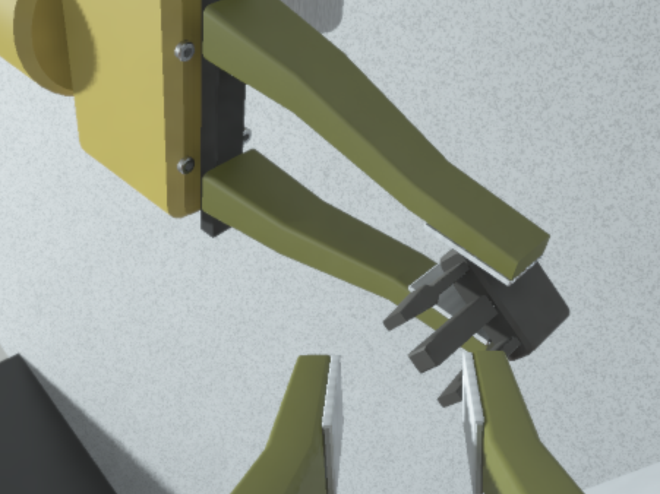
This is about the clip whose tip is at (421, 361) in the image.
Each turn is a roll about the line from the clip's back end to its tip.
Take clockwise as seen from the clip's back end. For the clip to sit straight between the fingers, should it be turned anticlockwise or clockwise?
clockwise
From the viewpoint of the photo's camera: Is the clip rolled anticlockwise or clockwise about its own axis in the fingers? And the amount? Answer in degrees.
31° clockwise
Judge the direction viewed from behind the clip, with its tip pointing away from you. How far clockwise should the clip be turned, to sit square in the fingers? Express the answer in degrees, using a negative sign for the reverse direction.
31
